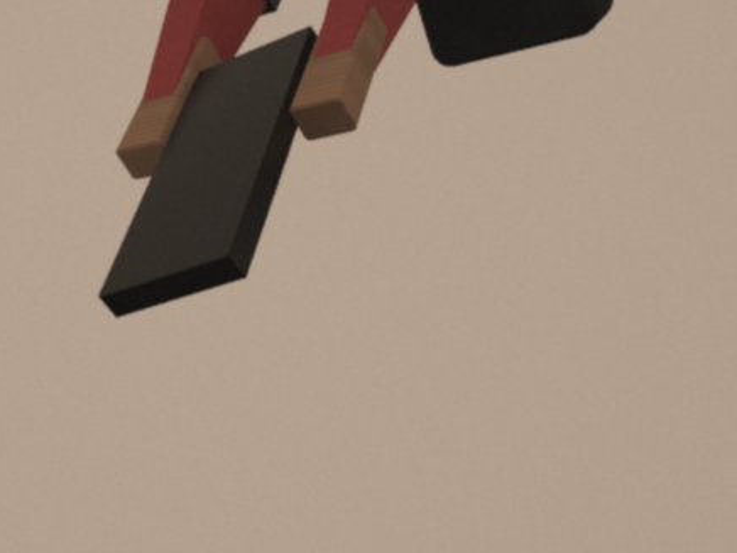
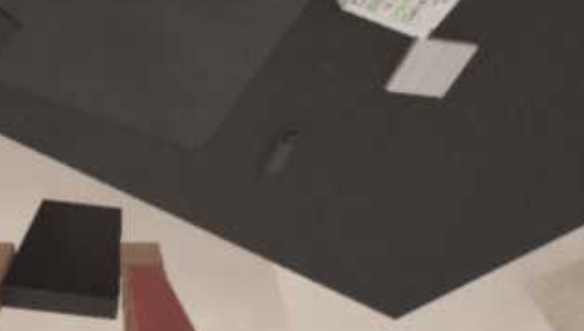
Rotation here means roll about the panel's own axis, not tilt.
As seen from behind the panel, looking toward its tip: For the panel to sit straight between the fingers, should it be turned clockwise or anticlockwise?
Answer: Anticlockwise
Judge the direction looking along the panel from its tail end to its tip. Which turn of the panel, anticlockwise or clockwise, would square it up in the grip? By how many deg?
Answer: Anticlockwise, 6°
